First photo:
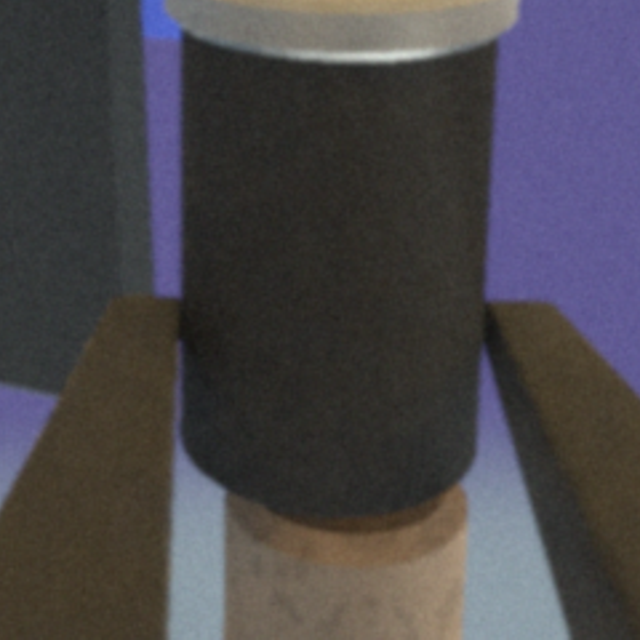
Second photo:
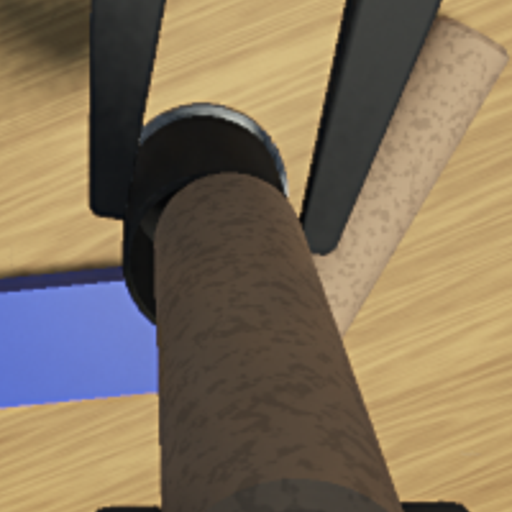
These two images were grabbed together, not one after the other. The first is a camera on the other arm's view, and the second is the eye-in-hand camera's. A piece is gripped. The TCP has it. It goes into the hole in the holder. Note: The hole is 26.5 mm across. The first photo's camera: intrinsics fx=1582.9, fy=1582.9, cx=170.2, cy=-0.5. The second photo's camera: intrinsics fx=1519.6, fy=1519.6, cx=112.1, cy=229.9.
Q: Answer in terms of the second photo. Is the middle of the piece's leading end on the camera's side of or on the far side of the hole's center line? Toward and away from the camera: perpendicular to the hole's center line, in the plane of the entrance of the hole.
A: camera's side
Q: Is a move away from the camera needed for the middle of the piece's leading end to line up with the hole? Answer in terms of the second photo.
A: yes
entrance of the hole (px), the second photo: [212, 260]
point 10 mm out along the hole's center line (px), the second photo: [215, 280]
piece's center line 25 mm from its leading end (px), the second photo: [237, 292]
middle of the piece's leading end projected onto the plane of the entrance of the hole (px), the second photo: [227, 237]
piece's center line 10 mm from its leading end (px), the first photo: [343, 568]
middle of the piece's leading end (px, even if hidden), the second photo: [227, 241]
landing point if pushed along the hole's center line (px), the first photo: [346, 459]
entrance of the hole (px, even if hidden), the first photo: [327, 436]
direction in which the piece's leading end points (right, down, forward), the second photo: [0.02, -0.28, 0.96]
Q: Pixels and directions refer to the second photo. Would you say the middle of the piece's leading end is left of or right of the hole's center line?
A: right
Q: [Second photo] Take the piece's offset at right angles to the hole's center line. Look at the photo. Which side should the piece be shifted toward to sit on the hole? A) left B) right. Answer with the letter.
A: A
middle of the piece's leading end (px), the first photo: [346, 477]
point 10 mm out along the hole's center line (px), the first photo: [324, 527]
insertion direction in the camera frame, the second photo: [0.02, -0.28, 0.96]
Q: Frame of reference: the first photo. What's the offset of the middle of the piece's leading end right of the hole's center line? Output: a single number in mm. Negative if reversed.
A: 2.0
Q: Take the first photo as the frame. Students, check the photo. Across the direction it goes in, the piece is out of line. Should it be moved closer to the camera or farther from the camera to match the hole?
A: Farther
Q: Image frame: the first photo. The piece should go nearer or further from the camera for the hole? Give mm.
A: Further, 4.0 mm.
